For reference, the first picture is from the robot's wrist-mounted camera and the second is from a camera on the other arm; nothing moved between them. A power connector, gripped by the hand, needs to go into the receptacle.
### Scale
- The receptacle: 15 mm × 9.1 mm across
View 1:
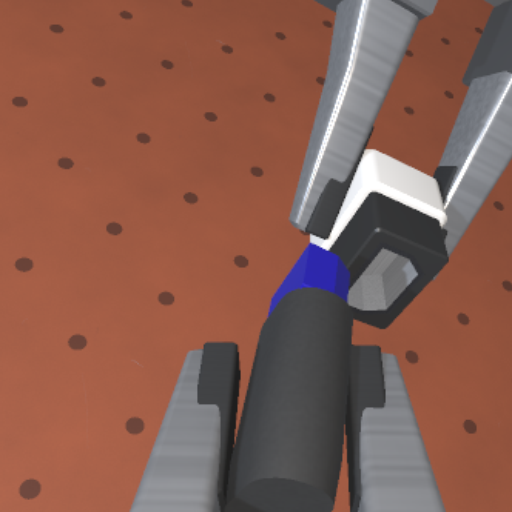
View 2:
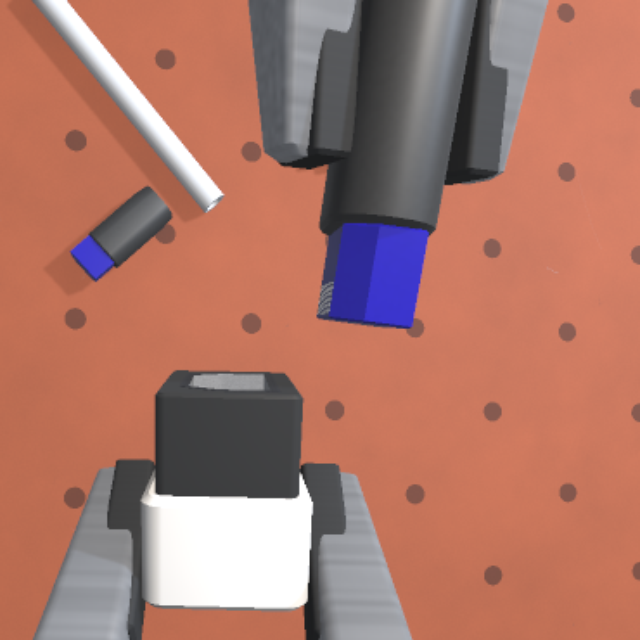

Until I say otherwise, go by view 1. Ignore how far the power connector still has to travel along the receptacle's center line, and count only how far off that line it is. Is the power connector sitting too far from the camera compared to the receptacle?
No
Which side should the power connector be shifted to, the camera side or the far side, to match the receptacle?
The far side, 8.9 mm.
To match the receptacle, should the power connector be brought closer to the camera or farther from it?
Farther
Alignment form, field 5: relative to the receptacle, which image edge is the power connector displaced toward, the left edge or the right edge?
Left edge
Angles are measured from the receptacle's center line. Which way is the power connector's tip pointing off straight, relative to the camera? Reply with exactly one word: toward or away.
away
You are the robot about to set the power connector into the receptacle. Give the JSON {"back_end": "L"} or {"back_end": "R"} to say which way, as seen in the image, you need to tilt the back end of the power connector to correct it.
{"back_end": "R"}
